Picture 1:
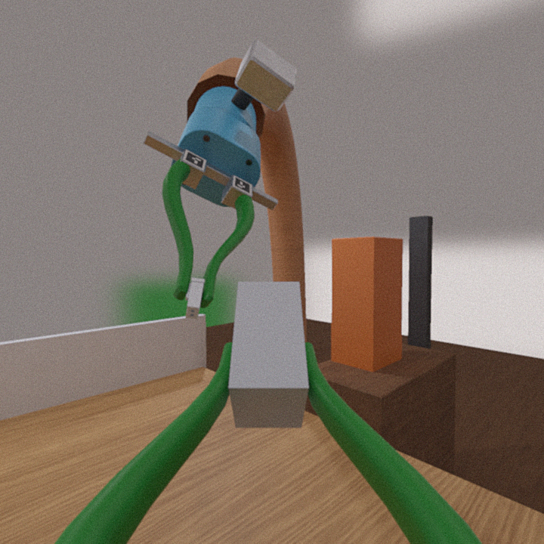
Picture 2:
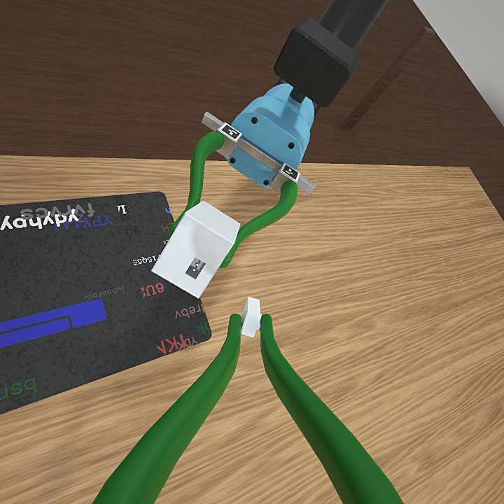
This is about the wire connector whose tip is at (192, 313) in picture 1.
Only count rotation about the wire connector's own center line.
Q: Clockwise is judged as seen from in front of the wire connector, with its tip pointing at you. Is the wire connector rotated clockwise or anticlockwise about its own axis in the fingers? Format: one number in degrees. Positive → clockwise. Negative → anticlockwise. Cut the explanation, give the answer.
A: -18
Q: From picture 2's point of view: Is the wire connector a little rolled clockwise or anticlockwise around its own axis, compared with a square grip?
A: Clockwise
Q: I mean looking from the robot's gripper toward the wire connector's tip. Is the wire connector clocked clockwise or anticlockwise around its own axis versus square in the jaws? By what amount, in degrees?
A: 18° clockwise
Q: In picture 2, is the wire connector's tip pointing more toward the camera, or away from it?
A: Away
